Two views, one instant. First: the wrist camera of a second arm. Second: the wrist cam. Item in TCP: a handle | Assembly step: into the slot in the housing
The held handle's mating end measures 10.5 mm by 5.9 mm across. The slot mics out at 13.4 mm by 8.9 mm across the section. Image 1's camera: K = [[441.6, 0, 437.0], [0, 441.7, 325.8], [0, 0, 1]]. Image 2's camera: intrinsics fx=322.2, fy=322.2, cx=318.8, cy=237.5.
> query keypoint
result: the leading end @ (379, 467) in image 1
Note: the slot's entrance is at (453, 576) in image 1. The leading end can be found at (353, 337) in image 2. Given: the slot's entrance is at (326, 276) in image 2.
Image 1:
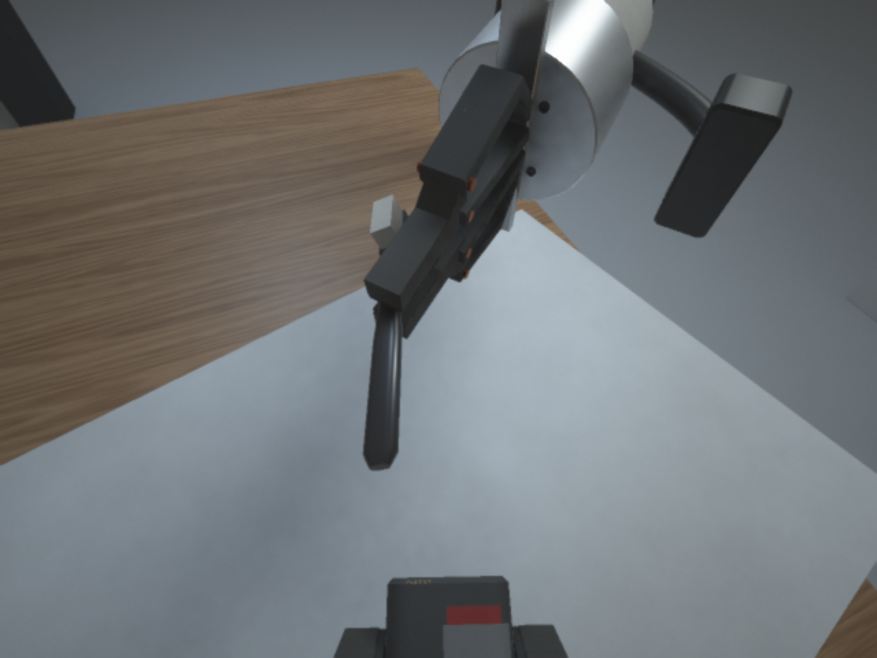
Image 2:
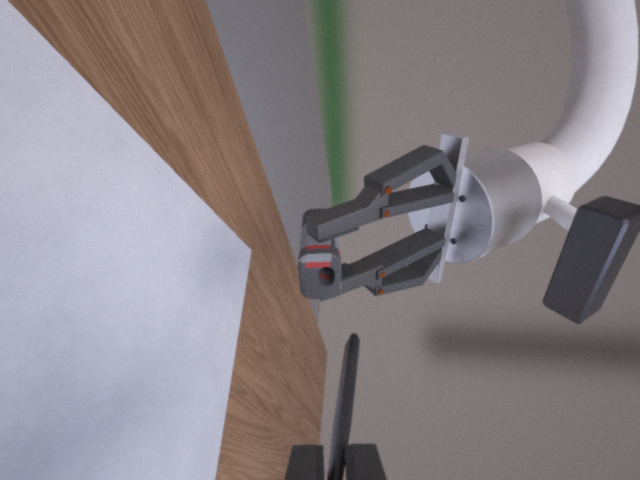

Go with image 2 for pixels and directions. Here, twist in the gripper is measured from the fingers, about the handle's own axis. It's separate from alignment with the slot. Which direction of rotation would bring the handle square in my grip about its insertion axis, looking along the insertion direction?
Counterclockwise
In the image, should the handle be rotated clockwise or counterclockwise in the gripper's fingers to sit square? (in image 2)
counterclockwise
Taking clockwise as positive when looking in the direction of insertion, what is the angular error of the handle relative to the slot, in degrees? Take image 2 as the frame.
22°
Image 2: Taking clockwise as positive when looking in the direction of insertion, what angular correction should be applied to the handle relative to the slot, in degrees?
-22°
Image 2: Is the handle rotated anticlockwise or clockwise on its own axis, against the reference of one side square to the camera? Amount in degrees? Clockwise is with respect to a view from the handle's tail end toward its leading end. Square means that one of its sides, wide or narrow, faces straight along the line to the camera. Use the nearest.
18 deg clockwise
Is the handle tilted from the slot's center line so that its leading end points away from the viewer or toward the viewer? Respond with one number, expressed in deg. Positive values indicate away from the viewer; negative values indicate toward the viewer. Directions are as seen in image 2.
0
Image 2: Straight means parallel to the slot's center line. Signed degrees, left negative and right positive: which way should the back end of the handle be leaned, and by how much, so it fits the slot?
+11°
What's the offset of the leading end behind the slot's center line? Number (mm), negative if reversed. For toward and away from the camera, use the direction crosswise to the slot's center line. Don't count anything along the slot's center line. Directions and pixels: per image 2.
19.8
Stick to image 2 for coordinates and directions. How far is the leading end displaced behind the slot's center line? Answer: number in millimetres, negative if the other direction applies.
19.8
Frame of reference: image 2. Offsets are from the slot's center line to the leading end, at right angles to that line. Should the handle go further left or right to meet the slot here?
left
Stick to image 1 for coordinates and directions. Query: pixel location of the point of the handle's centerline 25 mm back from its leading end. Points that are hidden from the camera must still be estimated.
(384, 388)
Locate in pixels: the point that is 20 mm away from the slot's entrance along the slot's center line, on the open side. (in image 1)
(451, 496)
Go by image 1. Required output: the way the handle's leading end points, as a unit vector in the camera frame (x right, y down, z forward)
[0.02, 0.76, -0.65]
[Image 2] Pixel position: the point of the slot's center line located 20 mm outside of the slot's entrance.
(327, 301)
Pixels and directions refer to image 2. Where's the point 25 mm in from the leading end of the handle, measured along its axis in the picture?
(347, 380)
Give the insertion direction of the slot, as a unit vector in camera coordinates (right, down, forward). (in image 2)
[0.00, -0.52, 0.85]
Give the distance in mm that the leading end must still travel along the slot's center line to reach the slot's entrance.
25.9 mm
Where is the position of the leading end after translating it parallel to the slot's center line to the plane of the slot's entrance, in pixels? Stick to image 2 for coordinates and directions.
(349, 302)
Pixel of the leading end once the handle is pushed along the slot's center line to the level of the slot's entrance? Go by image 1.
(374, 578)
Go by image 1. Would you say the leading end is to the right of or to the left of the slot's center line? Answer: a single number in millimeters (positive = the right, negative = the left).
-20.0
